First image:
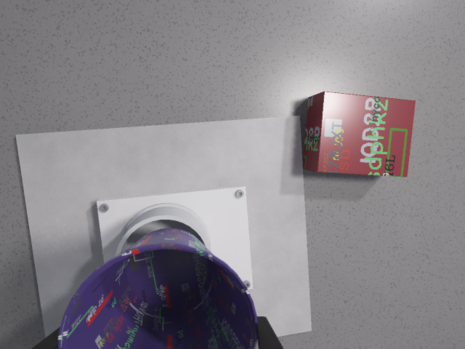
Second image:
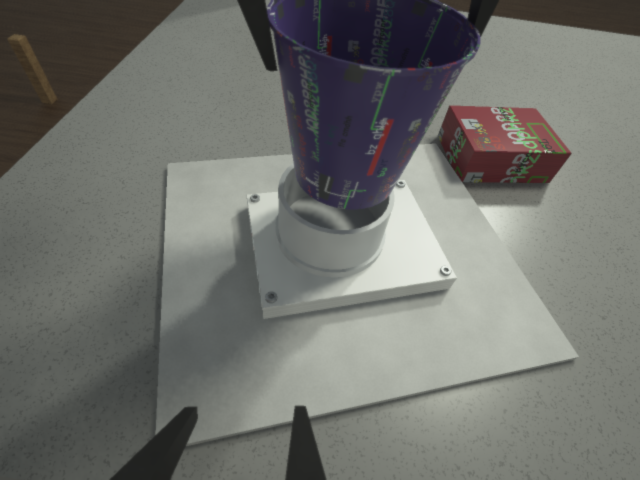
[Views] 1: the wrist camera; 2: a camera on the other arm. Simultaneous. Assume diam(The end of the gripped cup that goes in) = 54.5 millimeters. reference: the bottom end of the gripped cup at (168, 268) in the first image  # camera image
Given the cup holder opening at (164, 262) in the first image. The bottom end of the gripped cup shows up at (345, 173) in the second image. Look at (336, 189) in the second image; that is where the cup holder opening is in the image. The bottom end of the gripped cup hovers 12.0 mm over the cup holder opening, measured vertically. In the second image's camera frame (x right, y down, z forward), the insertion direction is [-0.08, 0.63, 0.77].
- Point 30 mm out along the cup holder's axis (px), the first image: (161, 280)
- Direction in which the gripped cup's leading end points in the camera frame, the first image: [-0.17, -0.09, 0.98]
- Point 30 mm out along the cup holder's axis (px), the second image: (343, 146)
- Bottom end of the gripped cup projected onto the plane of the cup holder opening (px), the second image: (342, 189)

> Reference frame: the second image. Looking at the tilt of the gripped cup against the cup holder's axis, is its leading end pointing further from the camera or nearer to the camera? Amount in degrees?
0°

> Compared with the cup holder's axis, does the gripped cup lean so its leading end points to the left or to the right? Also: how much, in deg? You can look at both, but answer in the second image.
0°

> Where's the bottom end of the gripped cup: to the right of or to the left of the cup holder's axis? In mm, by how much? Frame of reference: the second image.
Right, 3 mm

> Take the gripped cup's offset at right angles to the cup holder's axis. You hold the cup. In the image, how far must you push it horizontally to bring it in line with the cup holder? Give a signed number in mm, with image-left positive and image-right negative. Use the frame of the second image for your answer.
+3 mm
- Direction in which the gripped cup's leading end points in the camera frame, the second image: [-0.09, 0.63, 0.77]
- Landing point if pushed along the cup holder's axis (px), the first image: (169, 262)
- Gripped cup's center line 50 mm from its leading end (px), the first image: (165, 307)
